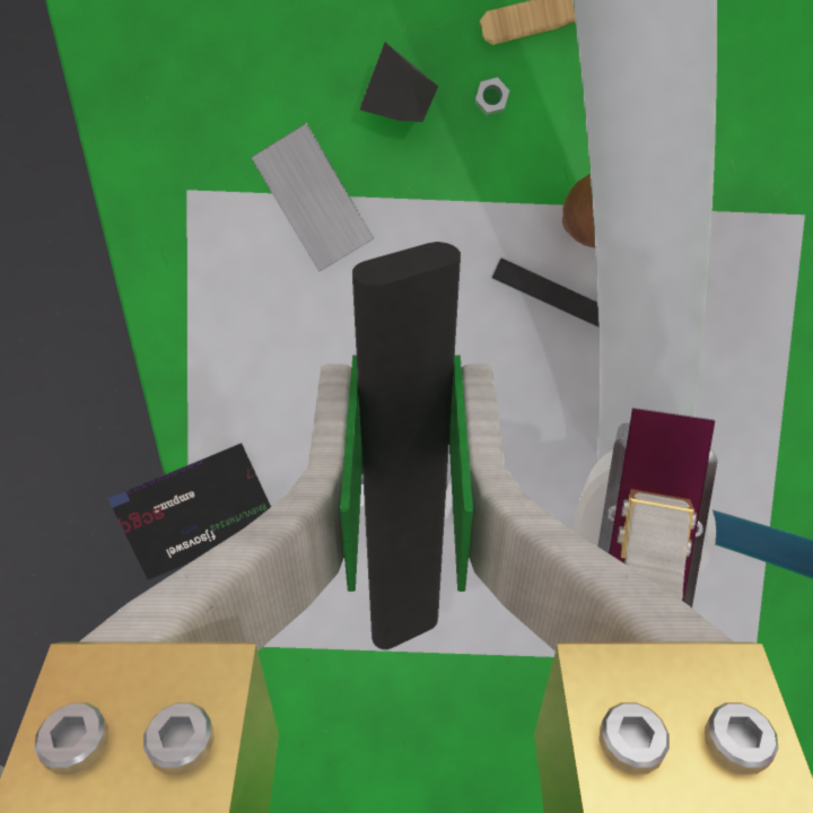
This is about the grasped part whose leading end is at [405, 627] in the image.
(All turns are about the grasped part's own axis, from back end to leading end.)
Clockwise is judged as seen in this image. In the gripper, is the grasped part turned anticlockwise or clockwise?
Anticlockwise
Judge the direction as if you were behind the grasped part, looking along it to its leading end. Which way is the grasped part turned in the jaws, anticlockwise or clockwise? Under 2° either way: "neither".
Anticlockwise
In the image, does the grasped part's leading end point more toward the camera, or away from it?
Away
